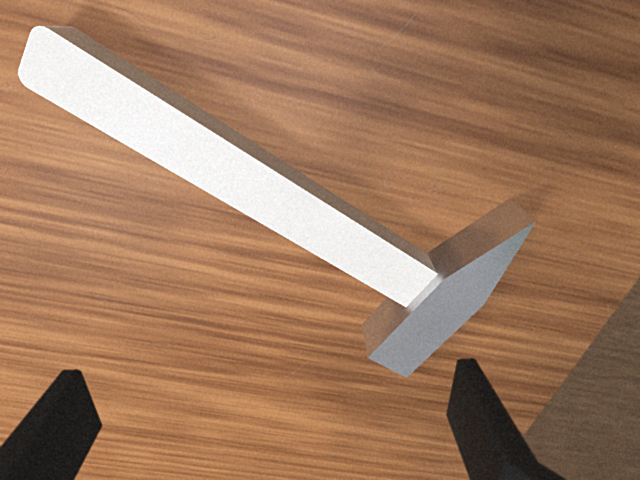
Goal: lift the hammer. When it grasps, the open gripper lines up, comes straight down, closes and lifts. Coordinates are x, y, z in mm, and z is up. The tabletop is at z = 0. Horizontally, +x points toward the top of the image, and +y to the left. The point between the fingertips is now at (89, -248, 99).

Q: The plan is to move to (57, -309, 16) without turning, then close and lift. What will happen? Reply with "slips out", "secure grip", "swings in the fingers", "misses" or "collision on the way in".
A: secure grip

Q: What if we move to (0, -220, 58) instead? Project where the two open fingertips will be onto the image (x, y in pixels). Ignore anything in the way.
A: (127, 468) and (327, 461)
